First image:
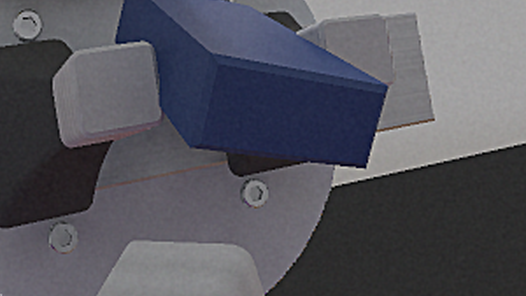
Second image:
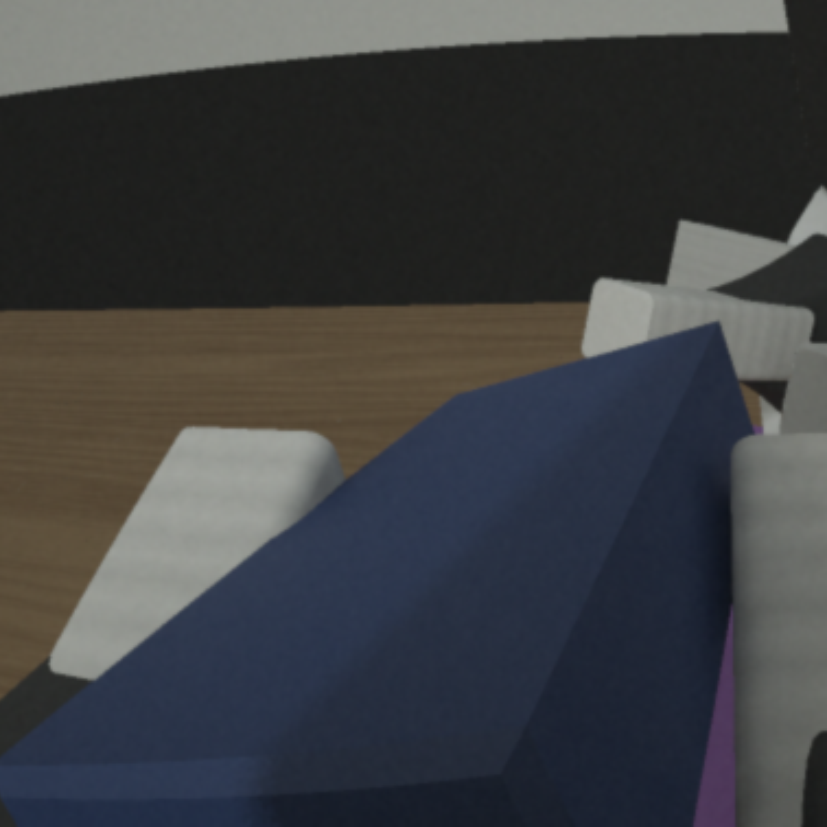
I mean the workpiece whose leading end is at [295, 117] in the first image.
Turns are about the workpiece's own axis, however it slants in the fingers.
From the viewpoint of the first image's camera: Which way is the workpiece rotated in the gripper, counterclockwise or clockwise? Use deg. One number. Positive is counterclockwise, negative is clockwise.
-16

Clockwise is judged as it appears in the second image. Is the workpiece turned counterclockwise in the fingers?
yes

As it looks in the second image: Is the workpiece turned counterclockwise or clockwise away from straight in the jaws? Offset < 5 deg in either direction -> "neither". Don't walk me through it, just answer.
counterclockwise

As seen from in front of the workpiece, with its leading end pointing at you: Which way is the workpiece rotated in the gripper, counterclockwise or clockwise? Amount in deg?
clockwise, 16 deg
